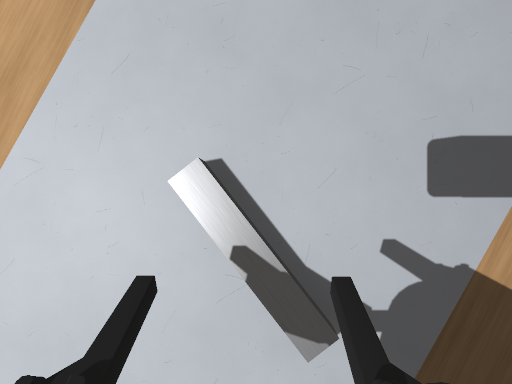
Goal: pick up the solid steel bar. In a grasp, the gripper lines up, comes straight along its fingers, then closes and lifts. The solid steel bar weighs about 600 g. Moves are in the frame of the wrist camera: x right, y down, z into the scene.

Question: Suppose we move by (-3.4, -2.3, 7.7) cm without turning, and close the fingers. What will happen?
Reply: A finger hits the solid steel bar on the way in.

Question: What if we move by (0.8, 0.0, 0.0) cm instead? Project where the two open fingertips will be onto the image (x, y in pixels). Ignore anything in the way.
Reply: (174, 283) and (349, 285)

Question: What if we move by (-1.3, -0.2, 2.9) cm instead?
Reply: (148, 263) and (291, 264)
